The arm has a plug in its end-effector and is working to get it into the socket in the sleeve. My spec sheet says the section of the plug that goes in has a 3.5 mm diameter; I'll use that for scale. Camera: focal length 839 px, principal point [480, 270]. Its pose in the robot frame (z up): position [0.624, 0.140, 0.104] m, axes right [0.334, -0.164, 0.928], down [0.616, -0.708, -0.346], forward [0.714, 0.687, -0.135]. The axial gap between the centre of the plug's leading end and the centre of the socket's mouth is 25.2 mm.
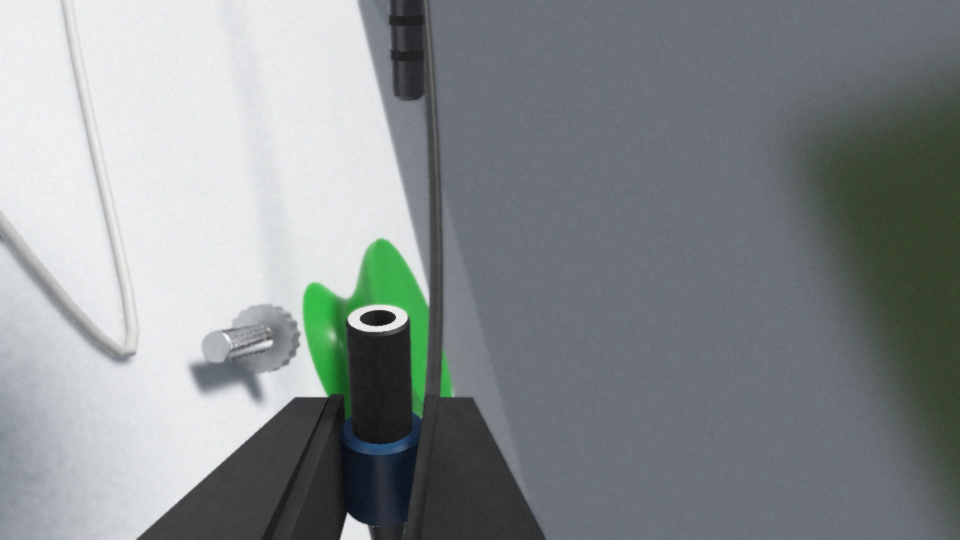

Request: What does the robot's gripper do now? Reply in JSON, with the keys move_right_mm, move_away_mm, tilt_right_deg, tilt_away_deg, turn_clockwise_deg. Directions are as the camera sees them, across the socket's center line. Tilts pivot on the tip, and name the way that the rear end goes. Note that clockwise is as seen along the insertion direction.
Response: {"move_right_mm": -4.2, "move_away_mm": -1.8, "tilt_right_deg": 0, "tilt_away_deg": -1, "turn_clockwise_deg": 0}
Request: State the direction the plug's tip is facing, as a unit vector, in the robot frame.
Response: [0.84, -0.39, -0.37]
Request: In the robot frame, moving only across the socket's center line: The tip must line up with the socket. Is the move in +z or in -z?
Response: -z
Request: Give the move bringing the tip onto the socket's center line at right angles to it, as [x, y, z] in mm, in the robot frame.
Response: [-2.3, -1.3, -3.7]
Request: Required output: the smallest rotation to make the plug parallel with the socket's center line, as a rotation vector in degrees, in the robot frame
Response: [1, 0, 1]
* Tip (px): [408, 98]
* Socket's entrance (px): [377, 318]
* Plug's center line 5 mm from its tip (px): [407, 50]
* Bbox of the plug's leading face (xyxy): [397, 96, 420, 100]
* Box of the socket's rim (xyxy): [359, 310, 396, 326]
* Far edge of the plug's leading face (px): [408, 96]
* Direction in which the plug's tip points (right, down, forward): [0.00, 0.92, 0.38]
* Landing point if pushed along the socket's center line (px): [413, 310]
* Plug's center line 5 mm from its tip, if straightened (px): [407, 51]
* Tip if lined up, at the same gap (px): [368, 102]
